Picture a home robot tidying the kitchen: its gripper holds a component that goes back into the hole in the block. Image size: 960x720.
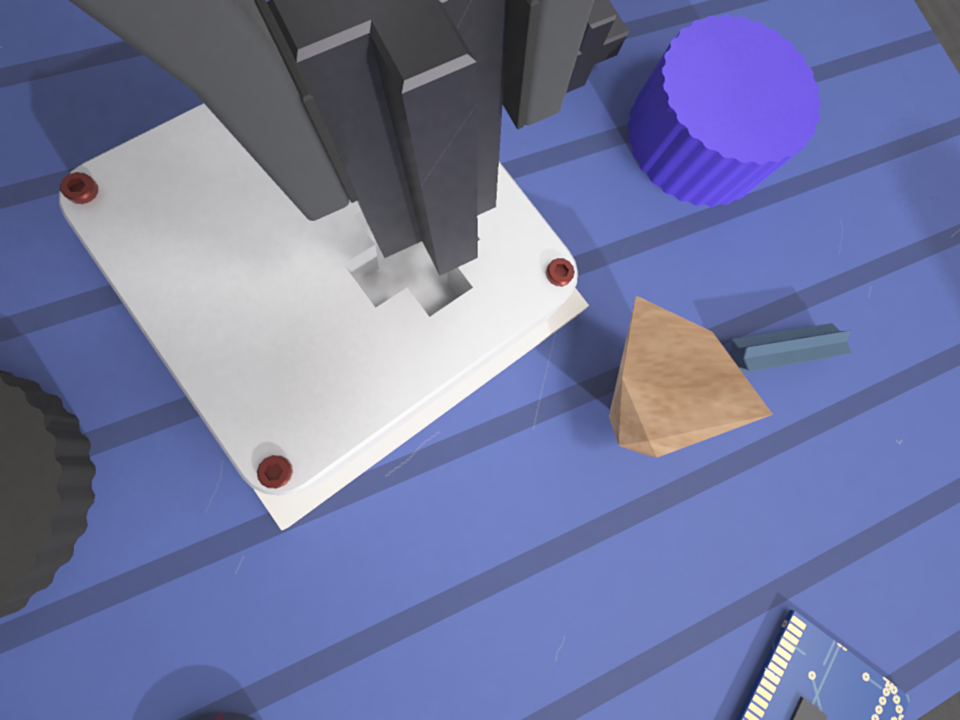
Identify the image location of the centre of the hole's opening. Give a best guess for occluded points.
[413, 251]

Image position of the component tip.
[432, 216]

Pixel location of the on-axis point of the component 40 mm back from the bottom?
[401, 52]

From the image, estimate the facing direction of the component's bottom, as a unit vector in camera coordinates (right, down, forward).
[0.00, 0.21, 0.98]

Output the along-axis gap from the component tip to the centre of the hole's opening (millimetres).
9.7 mm

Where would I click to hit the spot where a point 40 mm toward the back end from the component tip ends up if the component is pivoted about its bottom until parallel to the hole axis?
[446, 57]

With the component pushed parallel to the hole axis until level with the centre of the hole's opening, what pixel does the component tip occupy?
[430, 238]

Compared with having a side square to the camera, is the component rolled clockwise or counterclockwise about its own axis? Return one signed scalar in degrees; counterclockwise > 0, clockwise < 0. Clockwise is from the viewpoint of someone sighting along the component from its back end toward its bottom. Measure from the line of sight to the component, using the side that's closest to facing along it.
16

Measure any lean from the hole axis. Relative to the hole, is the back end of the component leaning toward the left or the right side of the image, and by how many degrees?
Toward the left side, 8 degrees

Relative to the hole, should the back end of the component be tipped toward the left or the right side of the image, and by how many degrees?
Toward the right side, 8 degrees

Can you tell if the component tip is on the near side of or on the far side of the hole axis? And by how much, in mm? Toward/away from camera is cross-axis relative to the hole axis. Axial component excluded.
Far side, 3.2 mm

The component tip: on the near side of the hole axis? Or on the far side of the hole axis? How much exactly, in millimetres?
Far side, 3.2 mm

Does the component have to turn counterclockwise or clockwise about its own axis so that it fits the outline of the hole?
Counterclockwise

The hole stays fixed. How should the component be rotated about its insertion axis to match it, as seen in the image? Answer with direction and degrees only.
counterclockwise 11 degrees
